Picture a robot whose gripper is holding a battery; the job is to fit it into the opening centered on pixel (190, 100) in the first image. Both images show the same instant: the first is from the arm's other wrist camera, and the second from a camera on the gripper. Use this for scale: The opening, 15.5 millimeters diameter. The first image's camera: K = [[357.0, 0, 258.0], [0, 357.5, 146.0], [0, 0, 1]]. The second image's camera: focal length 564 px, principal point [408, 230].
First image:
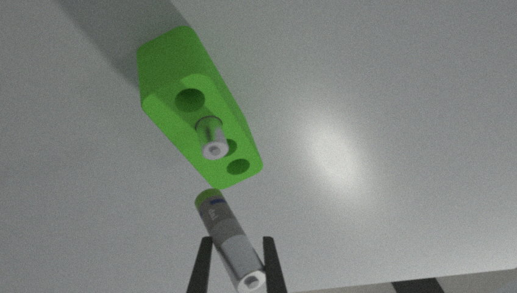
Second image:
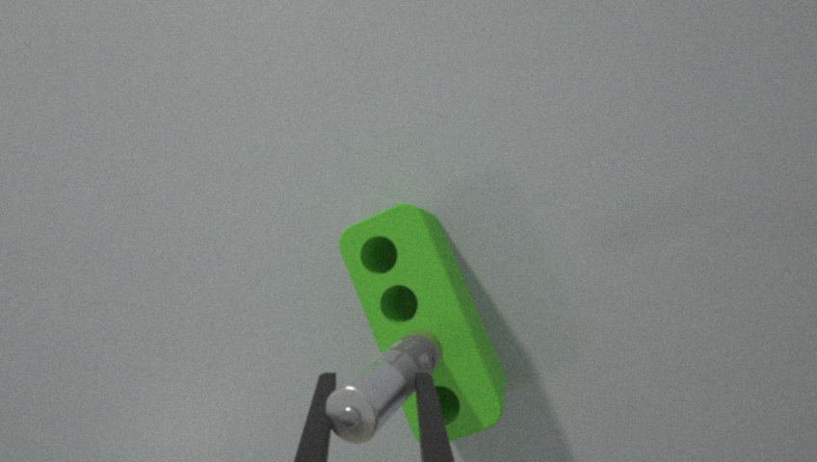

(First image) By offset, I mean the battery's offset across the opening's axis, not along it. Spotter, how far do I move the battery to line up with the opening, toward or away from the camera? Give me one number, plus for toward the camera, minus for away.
+28.7 mm
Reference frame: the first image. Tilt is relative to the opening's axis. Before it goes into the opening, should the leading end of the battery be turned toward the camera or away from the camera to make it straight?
toward
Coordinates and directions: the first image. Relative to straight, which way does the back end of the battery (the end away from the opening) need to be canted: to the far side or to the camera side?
Far side
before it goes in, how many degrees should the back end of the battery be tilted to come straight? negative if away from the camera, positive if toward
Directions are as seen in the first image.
-8°
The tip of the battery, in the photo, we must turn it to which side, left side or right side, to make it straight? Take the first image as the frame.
right
